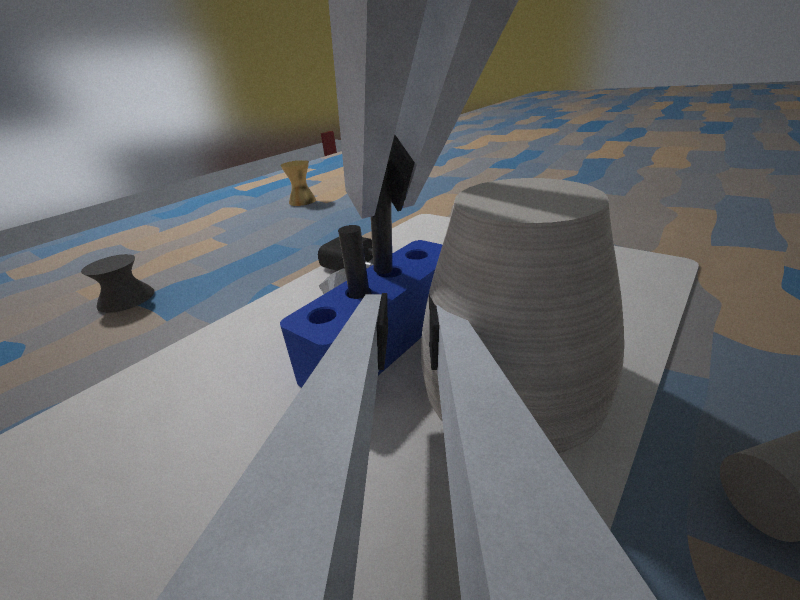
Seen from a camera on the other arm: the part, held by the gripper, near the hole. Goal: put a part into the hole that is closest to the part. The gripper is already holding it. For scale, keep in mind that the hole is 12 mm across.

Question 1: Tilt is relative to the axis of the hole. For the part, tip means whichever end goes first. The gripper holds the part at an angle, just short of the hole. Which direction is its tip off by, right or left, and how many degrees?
Left, 3.8 degrees
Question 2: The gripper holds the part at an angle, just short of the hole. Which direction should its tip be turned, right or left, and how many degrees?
Right, 3.8 degrees
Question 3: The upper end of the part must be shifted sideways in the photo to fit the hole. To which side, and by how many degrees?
Left, 3.8°
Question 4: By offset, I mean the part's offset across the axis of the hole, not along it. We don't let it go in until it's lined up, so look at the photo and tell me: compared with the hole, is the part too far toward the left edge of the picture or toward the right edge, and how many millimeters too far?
Toward the left edge, 3 mm
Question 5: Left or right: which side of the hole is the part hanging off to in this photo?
left
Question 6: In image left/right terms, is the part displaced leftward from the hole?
Yes
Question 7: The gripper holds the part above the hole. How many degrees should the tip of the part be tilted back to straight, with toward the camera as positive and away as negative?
+8.6°
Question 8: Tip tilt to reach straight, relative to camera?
8.6° toward the camera.
